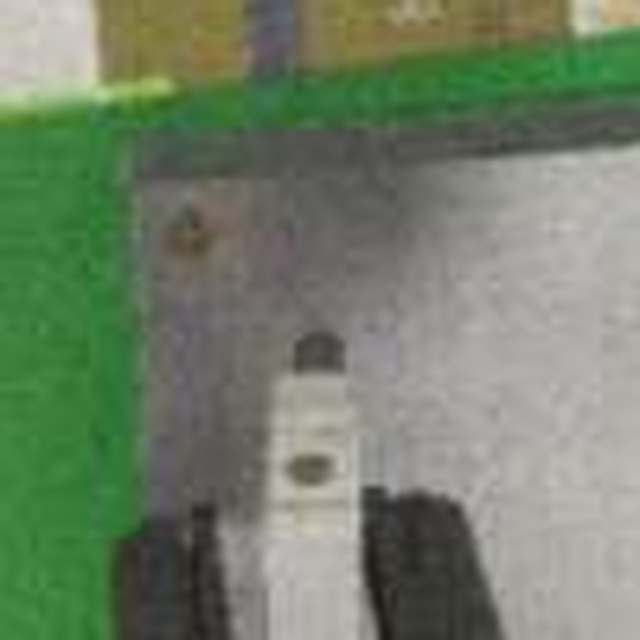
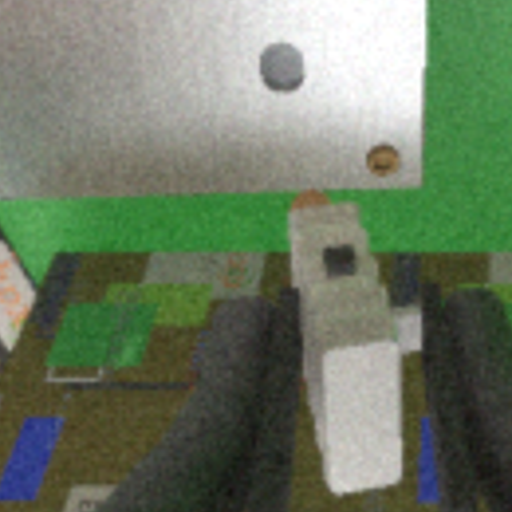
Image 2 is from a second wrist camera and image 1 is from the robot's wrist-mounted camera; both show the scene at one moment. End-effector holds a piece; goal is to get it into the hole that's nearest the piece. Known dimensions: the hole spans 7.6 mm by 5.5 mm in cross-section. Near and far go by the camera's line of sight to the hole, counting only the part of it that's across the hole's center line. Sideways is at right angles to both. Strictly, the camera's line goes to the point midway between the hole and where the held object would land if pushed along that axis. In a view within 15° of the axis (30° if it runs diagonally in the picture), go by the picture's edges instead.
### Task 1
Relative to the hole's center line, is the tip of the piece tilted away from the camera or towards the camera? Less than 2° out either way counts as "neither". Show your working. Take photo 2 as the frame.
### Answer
If it were straight, the piece would be seen about 39° from end-on
It's seen about 34° from end-on
Its tail end leans 39 - 34 = 5° towards the camera, so its tip points away from the camera
So: Away
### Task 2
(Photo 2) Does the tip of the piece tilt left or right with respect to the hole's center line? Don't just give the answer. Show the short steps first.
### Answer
Tip at [310, 211]
30 mm back along its center line: [356, 389]
If it were straight, that would be at [304, 416]
The difference has a component of 49.6 px right
At about 10.91 px/mm, that's 49.6 / 10.91 = 4.5 mm
Its tail end leans asin(4.5 / 30) = 9° that way, so its tip points left
So: Left
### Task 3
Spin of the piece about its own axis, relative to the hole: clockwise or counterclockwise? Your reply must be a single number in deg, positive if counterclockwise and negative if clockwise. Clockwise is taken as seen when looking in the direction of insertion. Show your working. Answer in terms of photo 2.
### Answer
Across its tip, its midline runs from [292, 213] to [328, 208]
Matched to the hole, that would run from [292, 213] to [328, 208]
So it's rolled about 0°
So: 0
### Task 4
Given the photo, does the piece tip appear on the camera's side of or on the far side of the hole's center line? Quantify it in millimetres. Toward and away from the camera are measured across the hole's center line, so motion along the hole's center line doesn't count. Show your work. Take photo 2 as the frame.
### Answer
Photo 2: tip at [310, 211], hole at [282, 68]
Photo 1: tip at [314, 398], hole at [319, 365]
Let g be the gap along the axis, d the offset away from photo 2's camera, and s the offset to the right in photo 2
s ≈ 4.2 mm
In photo 2 it looks 15.9 mm out along the axis: 0.53 g + 0.85 d - 0.02 s = 15.9
In photo 1 it looks 2.3 mm out along the axis: 0.42 g - 0.83 d - 0.37 s = 2.3
Solving: g = 20.8 mm, d = 5.9 mm
So: Far side, 5.9 mm
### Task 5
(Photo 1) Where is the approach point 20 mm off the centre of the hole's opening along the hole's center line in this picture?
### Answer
[355, 457]
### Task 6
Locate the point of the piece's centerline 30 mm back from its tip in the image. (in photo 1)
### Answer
[315, 613]
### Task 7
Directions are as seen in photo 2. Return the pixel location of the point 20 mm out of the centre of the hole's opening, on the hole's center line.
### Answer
[275, 164]
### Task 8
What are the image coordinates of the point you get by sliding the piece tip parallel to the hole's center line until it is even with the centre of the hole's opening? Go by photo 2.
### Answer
[313, 108]
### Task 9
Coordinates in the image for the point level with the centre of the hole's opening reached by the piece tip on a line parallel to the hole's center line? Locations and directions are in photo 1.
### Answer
[281, 308]
